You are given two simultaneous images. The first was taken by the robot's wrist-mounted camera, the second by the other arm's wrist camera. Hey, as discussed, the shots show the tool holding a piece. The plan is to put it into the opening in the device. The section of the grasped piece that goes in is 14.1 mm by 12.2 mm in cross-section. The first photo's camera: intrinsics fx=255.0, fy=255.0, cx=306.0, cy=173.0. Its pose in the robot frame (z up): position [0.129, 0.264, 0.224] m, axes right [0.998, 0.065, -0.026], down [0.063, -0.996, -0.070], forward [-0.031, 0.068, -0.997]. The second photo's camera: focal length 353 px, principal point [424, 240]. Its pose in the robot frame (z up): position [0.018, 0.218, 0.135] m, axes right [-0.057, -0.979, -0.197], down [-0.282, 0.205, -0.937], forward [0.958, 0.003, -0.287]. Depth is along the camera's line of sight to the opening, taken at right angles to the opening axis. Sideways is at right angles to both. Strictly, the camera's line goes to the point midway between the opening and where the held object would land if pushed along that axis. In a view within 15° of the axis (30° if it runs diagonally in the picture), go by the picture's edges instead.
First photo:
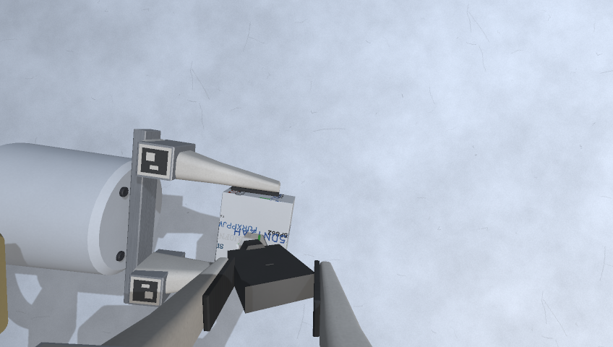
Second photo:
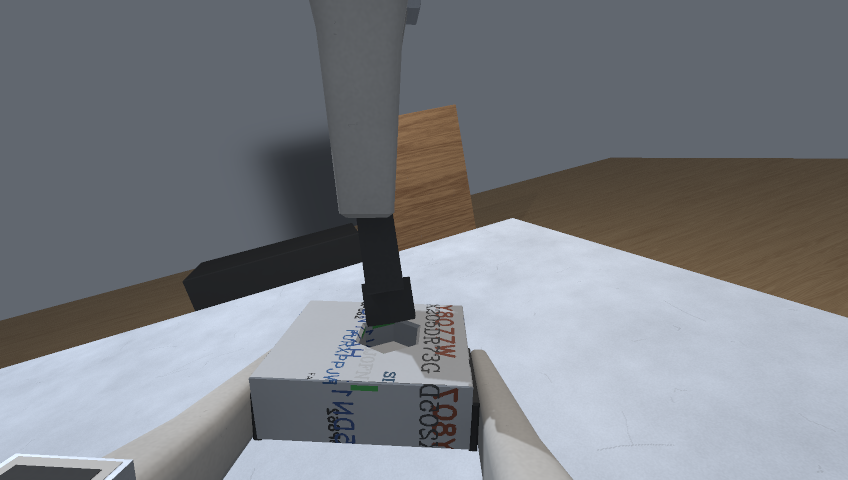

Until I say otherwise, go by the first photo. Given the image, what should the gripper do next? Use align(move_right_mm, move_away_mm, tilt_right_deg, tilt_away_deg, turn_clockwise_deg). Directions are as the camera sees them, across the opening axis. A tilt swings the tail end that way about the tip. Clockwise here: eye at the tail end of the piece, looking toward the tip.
align(-0.3, -0.7, -19, 21, 8)
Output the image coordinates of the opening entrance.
[252, 247]
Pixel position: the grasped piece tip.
[251, 251]
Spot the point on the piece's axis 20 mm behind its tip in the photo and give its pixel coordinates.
[261, 264]
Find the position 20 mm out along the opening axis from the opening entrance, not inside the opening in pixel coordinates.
[241, 266]
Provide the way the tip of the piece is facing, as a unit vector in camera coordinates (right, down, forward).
[-0.42, -0.01, 0.91]
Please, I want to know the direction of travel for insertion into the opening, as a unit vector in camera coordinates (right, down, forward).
[0.04, -0.14, 0.99]
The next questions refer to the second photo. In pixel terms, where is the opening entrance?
[389, 333]
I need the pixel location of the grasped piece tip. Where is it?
[392, 322]
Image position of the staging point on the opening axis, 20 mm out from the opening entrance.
[388, 259]
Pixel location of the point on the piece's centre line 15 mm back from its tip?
[383, 264]
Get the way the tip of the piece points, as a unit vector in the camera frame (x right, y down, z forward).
[0.16, 0.97, -0.17]
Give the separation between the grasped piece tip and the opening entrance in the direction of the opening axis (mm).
3.2
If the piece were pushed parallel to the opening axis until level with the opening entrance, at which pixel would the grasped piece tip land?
[392, 333]
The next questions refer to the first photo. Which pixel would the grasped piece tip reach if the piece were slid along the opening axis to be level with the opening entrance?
[252, 248]
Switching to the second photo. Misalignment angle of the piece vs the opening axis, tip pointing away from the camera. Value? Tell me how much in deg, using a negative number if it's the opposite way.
-27
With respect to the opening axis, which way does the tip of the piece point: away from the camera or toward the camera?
toward
